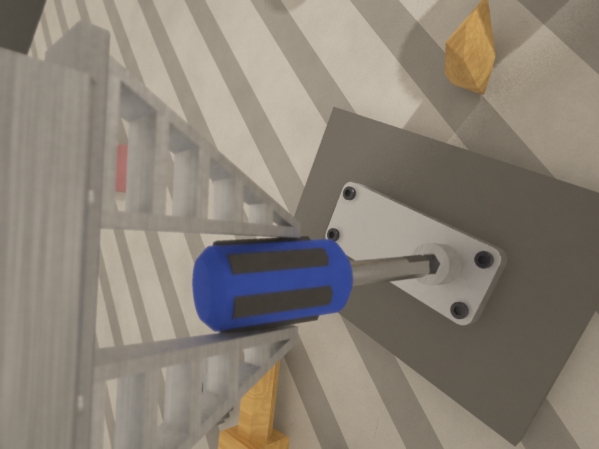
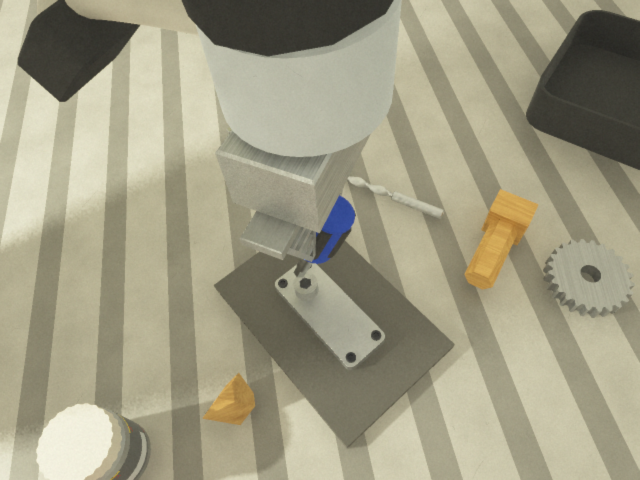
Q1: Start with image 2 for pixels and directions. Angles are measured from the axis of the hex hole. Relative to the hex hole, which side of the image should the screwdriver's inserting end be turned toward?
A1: Right

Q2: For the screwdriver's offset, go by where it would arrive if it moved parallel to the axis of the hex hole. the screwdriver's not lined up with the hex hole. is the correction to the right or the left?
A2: to the right

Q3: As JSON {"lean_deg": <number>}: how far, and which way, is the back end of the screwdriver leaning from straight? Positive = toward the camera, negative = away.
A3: {"lean_deg": 6.7}

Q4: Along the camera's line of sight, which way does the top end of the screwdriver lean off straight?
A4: Toward the camera

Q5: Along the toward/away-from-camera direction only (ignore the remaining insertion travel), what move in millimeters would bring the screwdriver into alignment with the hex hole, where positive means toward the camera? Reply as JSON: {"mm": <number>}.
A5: {"mm": 2}
